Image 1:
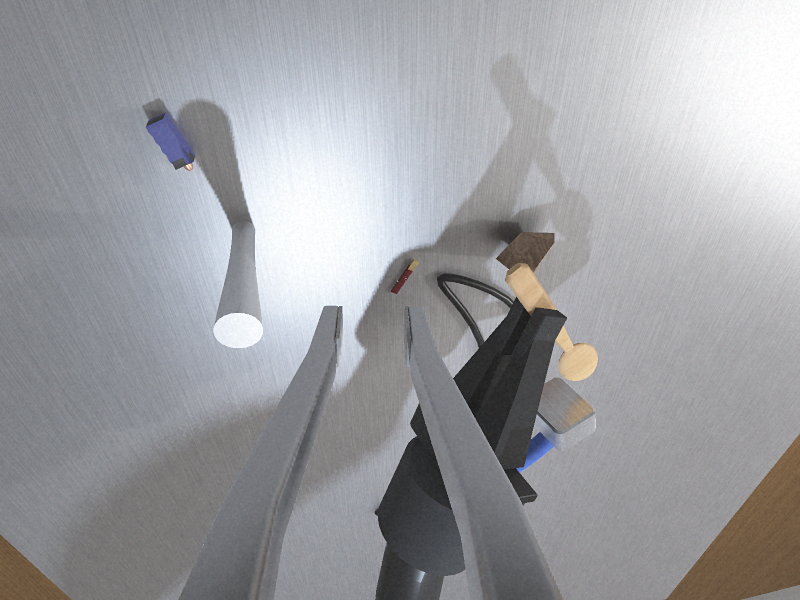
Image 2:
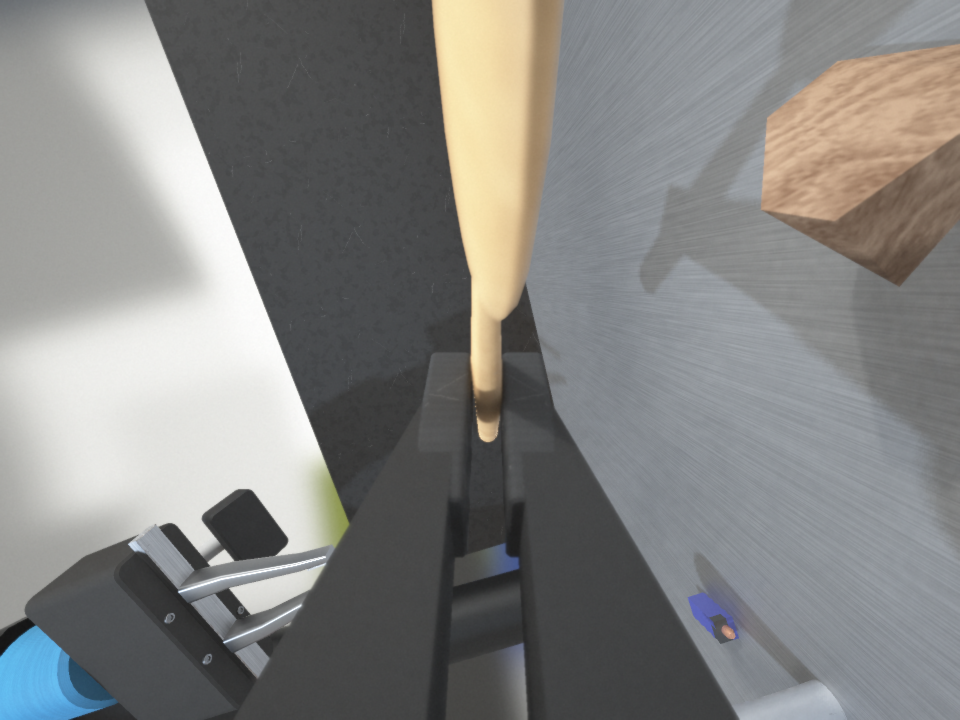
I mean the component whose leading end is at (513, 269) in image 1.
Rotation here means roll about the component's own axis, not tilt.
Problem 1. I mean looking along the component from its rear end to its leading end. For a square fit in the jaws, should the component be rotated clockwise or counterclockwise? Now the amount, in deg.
clockwise, 7.1°
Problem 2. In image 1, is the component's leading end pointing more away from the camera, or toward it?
toward
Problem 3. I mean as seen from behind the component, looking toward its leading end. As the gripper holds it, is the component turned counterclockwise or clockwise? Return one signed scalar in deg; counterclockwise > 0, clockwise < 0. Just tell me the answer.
7.1
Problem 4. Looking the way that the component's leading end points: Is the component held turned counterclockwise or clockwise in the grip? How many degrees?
counterclockwise, 7.1°
